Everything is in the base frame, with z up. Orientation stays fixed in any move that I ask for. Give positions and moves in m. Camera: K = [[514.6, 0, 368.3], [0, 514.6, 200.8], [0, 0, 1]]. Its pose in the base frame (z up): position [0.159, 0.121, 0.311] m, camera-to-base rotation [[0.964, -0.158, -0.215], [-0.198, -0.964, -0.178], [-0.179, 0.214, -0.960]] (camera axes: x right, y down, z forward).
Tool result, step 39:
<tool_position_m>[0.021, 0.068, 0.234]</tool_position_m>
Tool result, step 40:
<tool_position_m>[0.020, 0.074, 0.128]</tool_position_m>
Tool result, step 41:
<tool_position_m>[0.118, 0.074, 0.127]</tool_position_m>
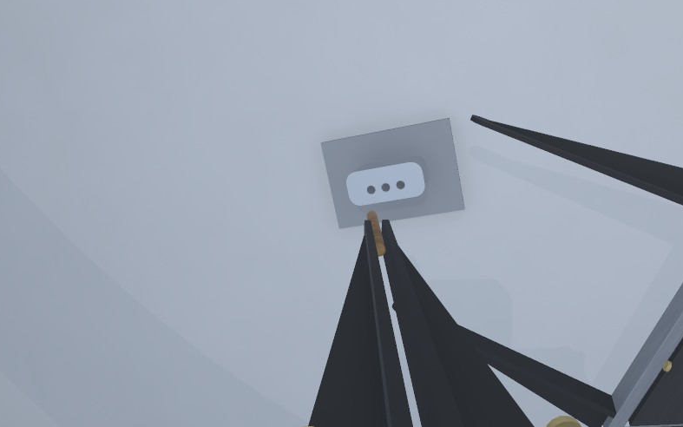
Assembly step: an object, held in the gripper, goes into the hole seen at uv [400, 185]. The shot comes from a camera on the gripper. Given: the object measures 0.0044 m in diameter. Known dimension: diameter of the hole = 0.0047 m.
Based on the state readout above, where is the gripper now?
[0.118, 0.074, 0.127]
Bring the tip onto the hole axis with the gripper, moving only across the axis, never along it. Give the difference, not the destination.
[0.004, 0.000, 0.000]
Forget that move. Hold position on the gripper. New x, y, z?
[0.118, 0.074, 0.127]
